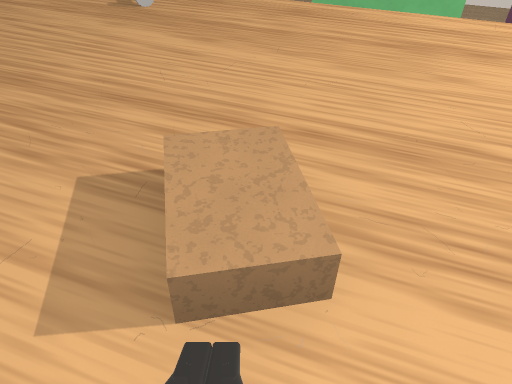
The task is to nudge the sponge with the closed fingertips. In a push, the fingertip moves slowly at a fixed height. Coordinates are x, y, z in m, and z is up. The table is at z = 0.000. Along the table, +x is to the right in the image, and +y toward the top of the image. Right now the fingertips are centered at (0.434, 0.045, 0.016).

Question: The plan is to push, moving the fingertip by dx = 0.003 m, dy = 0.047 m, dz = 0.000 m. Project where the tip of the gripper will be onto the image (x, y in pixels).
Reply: (231, 248)

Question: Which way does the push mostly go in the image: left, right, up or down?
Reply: up

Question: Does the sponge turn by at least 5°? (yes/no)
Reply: no
